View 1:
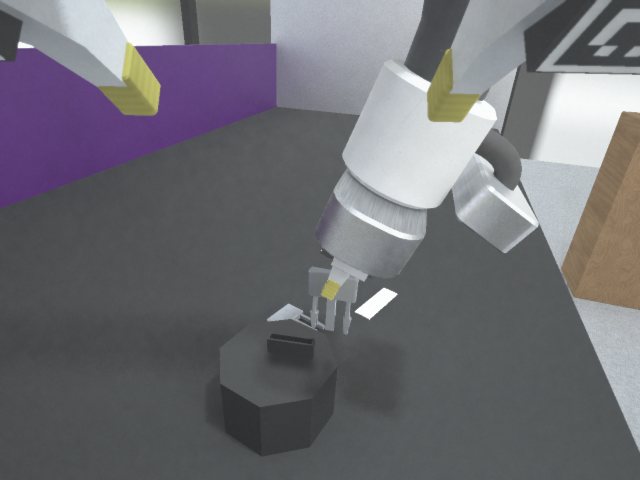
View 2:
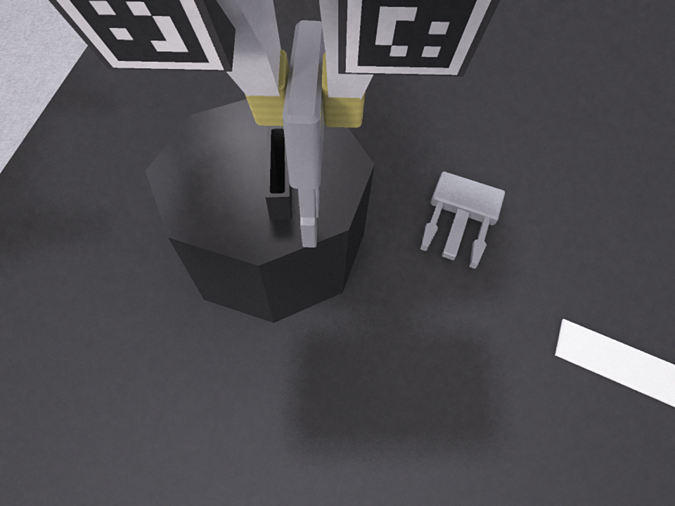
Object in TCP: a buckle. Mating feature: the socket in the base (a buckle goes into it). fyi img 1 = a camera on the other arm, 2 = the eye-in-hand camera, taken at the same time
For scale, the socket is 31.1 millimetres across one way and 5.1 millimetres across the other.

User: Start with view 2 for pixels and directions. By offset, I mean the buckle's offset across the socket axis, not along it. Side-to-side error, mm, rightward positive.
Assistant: 9.8 mm

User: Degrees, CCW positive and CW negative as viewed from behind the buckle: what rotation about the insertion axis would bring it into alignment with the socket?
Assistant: 5.6°

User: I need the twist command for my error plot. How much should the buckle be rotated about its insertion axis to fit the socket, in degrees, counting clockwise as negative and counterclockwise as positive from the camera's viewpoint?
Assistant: 5.6°

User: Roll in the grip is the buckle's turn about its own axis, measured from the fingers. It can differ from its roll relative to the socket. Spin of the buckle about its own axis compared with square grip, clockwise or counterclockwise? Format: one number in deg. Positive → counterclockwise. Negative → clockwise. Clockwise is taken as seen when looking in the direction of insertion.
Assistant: -0.2

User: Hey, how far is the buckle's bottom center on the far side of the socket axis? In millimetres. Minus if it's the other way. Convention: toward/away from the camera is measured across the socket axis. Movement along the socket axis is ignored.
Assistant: -26.9

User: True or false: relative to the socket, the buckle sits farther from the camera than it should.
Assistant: False
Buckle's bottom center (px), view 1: (329, 329)
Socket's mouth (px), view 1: (291, 338)
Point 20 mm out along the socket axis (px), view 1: (291, 316)
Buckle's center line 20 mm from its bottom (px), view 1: (331, 307)
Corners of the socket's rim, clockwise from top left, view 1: (271, 333), (312, 339), (311, 344), (269, 338)
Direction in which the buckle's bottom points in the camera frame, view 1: [-0.04, 0.88, 0.47]
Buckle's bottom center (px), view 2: (312, 210)
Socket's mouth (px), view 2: (277, 159)
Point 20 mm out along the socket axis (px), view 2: (271, 112)
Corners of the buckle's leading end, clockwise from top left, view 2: (308, 177), (320, 177), (316, 247), (302, 246)
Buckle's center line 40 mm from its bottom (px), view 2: (307, 101)
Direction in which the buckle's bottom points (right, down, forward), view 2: [-0.03, 0.53, 0.85]
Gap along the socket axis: 4.3 mm
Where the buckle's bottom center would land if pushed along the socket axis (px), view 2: (312, 218)
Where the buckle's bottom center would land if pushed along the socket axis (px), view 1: (329, 333)

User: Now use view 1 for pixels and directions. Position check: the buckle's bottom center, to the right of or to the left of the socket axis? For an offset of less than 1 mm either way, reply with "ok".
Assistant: Right
